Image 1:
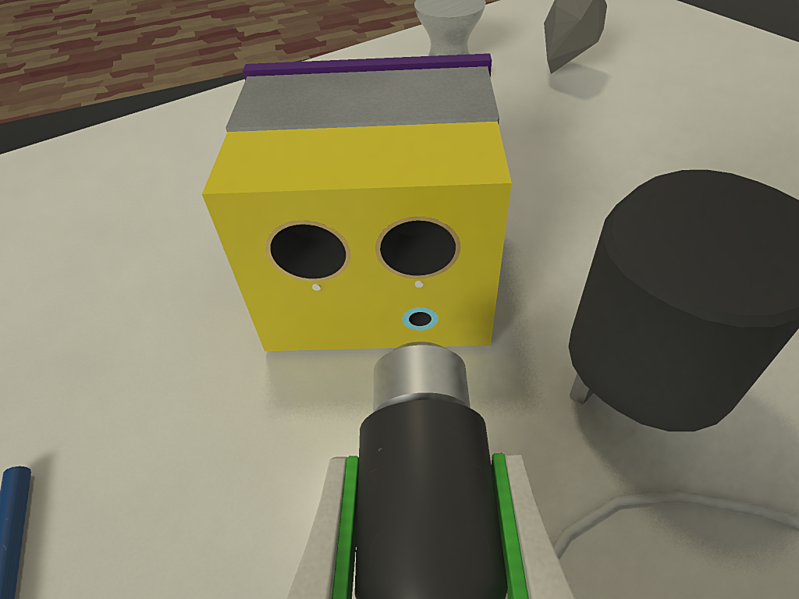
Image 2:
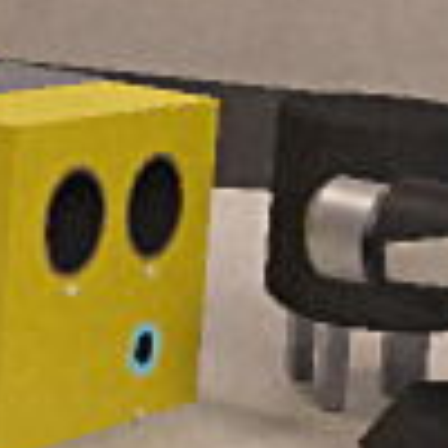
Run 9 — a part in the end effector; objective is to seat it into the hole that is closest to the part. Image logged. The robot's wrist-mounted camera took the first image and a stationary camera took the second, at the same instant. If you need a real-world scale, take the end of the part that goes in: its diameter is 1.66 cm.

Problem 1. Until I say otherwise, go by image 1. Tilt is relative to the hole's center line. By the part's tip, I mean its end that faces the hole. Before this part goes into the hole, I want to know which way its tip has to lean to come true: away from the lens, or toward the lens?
Away from the lens
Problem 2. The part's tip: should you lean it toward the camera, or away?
away
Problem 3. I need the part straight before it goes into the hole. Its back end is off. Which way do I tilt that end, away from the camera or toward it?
Toward the camera.
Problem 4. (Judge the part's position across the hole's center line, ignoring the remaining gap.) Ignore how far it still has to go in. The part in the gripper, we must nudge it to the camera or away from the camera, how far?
Away from the camera, 2.6 mm.
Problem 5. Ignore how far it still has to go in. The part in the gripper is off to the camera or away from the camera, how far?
To the camera, 2.6 mm.
